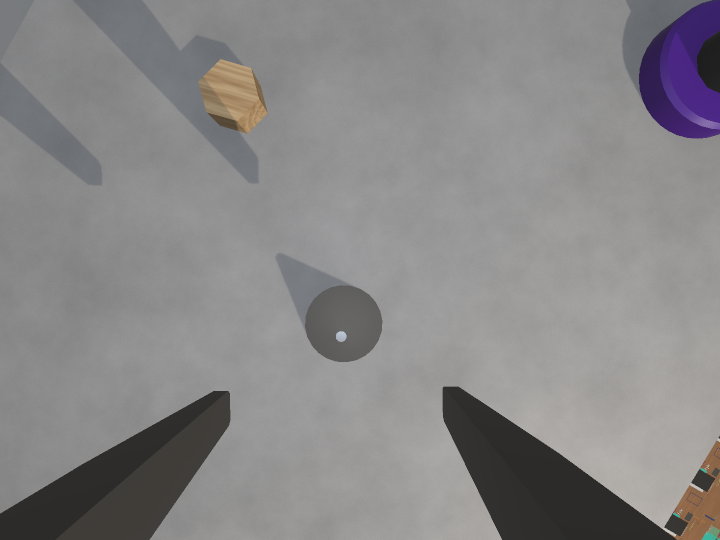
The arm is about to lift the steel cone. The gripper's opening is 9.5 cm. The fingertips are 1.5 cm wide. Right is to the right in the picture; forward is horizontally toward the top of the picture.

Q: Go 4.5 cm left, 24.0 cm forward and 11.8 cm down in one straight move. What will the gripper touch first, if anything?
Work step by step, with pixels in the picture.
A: Path of the gripper's tip: [336, 404] to [287, 38]
Height above the table: 10.2 cm to -1.6 cm
After 18.4 cm, a finger hits the hexagonal block at [227, 118].
Answer: The hexagonal block
